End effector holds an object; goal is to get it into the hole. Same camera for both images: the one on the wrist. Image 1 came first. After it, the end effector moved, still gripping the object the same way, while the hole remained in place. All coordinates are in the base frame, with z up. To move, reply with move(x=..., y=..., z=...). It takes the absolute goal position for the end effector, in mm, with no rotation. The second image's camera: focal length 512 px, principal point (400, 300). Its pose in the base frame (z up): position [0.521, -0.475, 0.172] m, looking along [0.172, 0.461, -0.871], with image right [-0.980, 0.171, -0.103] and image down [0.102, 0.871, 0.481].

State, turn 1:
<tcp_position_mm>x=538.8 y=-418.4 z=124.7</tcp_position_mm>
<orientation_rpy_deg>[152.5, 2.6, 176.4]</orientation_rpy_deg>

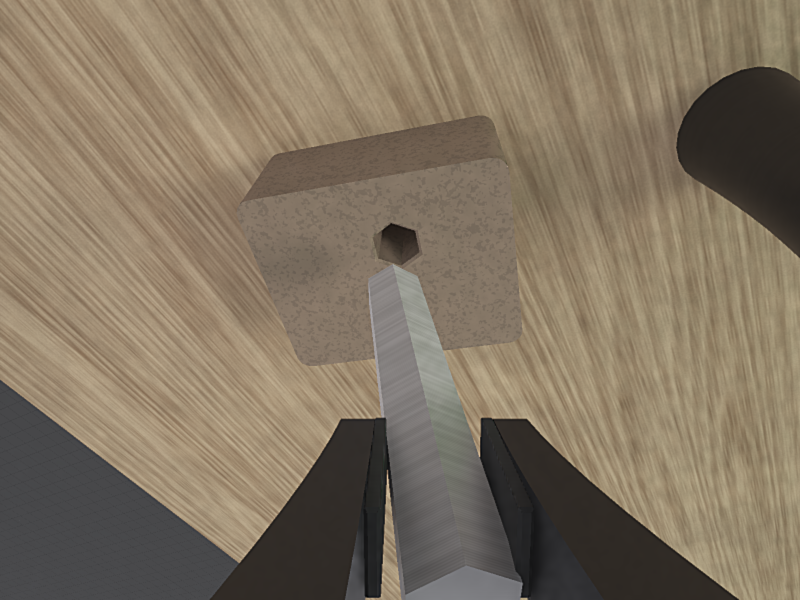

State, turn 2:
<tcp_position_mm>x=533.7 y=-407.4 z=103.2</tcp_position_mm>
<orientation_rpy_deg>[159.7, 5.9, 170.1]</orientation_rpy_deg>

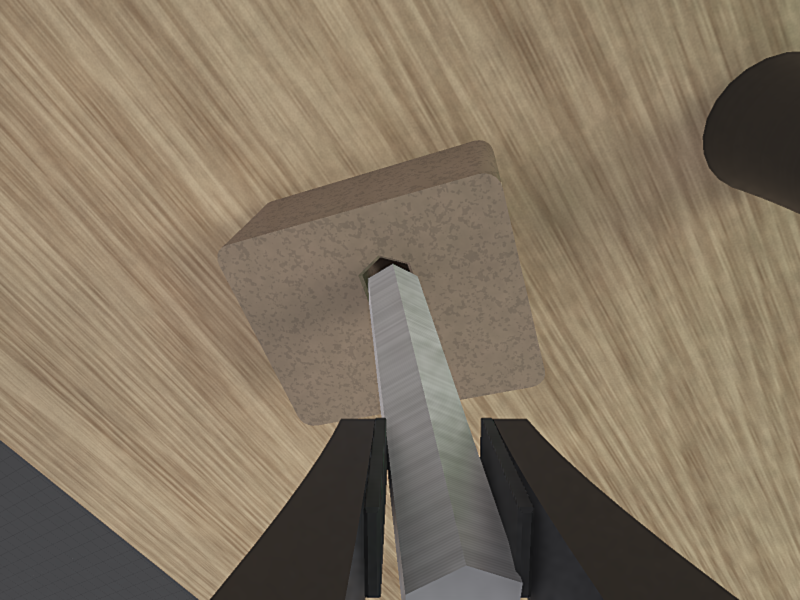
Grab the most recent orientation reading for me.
[159.7, 5.9, 170.1]
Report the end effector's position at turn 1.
x=538.8 y=-418.4 z=124.7
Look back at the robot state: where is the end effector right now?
x=533.7 y=-407.4 z=103.2
